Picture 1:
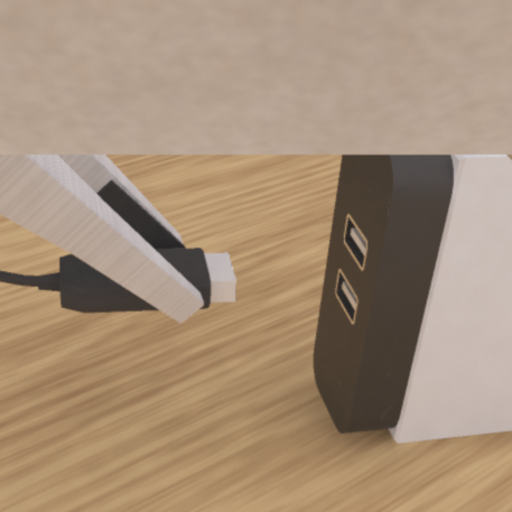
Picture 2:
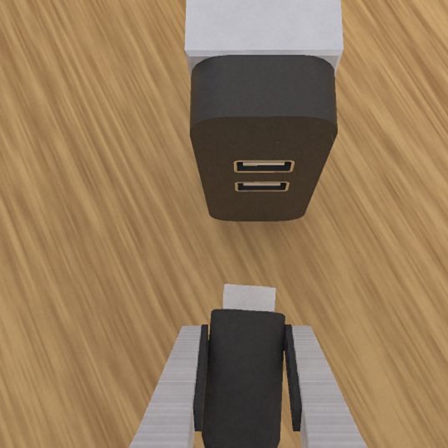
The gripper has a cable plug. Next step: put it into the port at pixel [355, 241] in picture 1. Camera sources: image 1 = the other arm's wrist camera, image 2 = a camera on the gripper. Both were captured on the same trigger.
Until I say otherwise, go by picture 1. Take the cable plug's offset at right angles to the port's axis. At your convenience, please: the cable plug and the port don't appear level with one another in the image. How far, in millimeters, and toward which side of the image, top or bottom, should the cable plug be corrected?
Toward the top, 8 mm

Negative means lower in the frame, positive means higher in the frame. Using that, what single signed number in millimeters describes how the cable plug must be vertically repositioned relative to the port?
+8 mm

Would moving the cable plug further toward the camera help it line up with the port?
Yes

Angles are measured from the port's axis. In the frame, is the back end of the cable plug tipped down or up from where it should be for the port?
up

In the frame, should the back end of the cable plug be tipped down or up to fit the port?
down

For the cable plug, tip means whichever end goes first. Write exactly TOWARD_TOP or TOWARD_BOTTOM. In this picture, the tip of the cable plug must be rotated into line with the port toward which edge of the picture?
TOWARD_TOP

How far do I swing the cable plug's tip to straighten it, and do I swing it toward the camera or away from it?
3°, away from the camera

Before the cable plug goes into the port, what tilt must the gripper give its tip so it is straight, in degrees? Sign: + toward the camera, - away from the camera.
-3°
